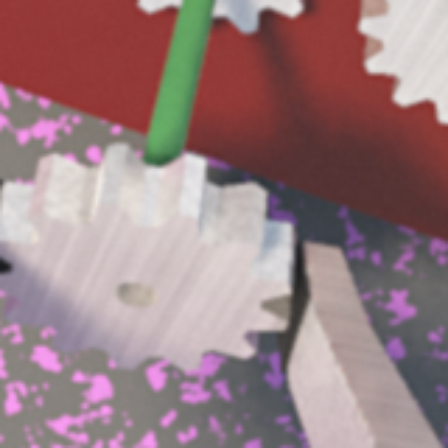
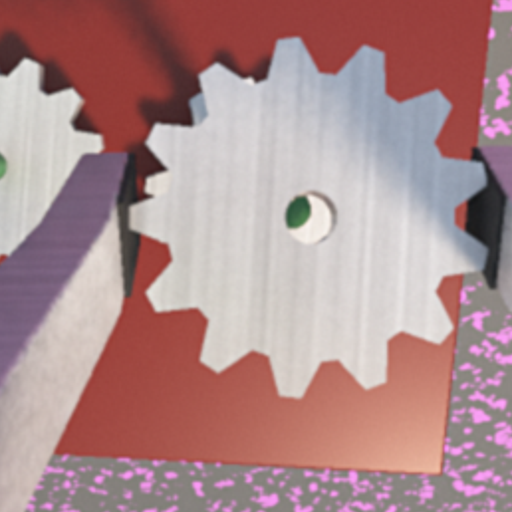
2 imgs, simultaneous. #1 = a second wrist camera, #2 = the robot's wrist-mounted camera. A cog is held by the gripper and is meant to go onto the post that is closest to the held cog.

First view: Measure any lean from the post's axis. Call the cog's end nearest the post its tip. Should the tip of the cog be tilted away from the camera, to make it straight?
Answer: Yes
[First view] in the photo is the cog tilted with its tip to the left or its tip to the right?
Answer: left
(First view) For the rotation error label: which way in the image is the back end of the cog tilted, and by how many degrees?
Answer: Right, 4.1°
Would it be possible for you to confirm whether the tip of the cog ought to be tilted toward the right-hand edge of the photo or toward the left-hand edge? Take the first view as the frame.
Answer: It ought to be tilted toward the right-hand edge.
